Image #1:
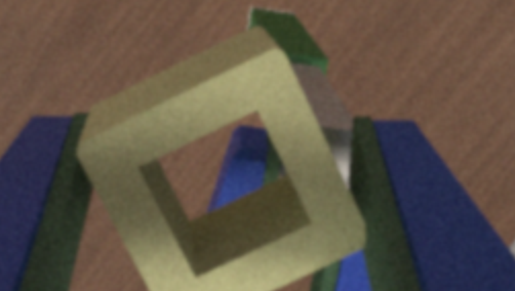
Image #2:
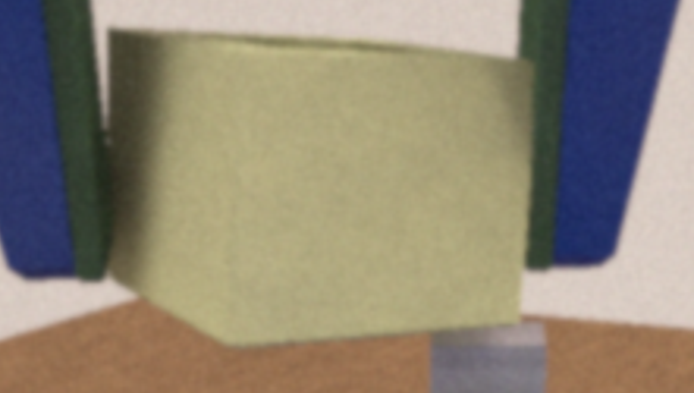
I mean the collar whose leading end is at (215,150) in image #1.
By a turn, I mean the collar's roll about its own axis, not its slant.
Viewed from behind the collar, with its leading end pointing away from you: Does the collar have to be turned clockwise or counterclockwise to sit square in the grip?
Clockwise
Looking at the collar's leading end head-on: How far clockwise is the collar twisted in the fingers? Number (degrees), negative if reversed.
26
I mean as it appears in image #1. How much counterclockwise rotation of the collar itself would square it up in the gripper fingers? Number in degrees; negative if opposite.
-26
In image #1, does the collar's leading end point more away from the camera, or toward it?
Away
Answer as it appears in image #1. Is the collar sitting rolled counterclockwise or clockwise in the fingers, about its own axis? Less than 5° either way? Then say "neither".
Counterclockwise
